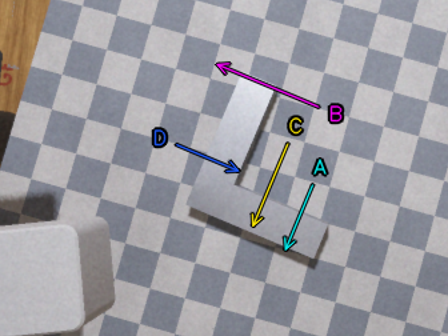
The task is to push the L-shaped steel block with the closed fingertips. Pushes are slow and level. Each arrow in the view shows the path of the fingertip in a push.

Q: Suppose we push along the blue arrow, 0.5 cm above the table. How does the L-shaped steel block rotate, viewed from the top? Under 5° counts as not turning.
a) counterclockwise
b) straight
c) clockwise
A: b
